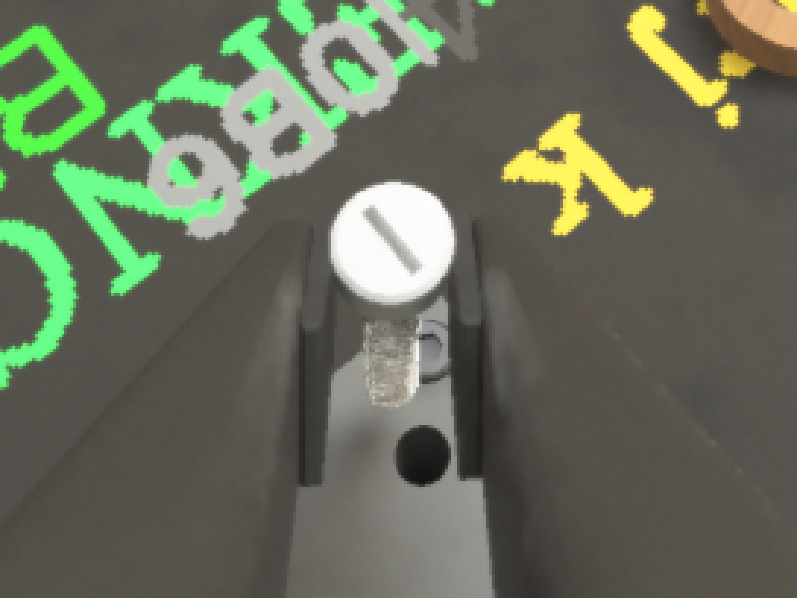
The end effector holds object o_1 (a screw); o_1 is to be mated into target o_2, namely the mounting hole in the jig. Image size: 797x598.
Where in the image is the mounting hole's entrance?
x=422, y=455

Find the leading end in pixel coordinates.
x=391, y=381

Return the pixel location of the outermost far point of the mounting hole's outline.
x=416, y=426

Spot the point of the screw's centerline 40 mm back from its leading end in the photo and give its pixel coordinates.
x=392, y=246

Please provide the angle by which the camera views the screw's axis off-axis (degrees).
17.0 degrees

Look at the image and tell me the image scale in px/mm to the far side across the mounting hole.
9.1

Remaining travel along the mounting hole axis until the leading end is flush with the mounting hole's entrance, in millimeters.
Unclear from nearly end-on: about 2 to 23 mm. A side view would settle it.

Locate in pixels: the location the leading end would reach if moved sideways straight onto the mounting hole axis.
x=417, y=432

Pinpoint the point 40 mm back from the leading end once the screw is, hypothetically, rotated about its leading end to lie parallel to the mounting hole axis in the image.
x=359, y=248

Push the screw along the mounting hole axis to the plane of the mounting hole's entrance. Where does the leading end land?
x=397, y=406

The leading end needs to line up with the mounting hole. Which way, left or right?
right

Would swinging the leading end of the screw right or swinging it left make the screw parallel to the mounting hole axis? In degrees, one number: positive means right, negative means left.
4.2

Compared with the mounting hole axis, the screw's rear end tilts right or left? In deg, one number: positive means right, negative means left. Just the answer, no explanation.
4.2

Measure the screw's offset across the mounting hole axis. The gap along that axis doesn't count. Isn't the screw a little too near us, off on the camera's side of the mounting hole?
No

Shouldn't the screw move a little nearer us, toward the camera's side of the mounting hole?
Yes
